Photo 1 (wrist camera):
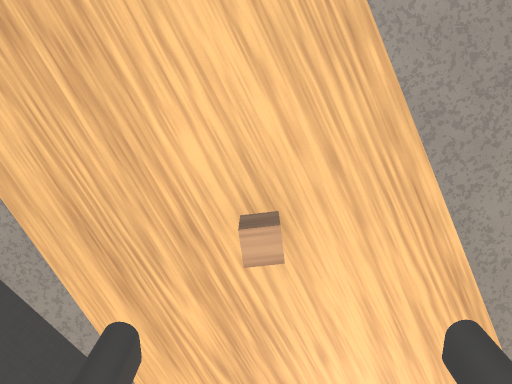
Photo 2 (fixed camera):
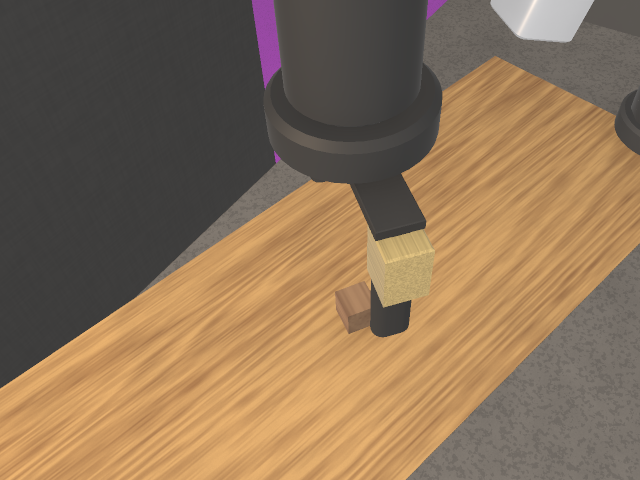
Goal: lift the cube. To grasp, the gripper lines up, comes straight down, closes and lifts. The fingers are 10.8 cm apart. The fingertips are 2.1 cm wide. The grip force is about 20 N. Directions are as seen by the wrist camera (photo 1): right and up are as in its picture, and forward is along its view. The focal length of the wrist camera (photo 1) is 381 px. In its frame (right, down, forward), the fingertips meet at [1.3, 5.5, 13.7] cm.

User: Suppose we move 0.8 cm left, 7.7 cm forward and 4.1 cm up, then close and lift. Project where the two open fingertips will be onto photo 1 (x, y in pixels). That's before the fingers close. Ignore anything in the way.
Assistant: [168, 217] and [360, 215]

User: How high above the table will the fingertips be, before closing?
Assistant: 1.3 cm

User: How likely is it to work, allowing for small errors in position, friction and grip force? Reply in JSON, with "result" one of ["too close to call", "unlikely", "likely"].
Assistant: {"result": "too close to call"}

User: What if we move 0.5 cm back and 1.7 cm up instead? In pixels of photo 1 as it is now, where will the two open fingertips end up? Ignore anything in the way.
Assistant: [136, 302] and [449, 300]

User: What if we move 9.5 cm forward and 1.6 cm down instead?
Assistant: [188, 308] and [365, 307]

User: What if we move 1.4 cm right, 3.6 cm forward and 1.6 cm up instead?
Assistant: [196, 279] and [435, 277]

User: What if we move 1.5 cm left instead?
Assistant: [99, 345] and [399, 343]
